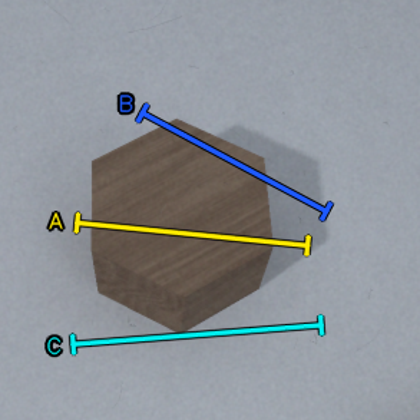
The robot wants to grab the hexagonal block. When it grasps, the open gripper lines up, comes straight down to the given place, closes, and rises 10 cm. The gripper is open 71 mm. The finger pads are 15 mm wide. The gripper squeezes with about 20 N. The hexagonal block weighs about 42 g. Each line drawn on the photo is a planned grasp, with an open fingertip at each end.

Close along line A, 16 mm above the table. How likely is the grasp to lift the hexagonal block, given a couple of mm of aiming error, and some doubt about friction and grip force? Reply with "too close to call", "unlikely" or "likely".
likely
